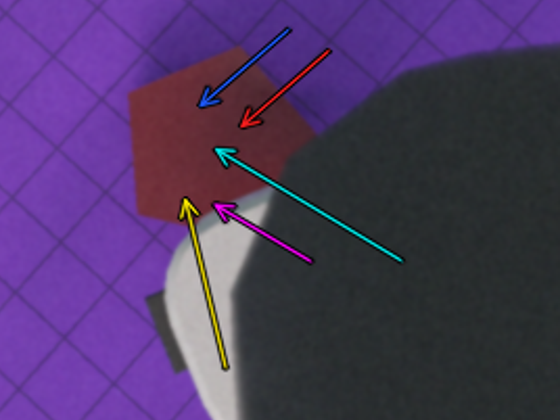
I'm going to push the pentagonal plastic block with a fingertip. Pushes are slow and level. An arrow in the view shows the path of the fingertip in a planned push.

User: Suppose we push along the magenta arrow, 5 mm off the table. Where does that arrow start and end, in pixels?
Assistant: From [310, 261] to [215, 205]

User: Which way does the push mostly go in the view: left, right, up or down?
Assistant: left

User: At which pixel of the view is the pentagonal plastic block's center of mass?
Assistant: [216, 147]

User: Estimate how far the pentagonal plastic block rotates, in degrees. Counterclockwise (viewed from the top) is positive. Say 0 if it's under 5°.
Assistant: -25
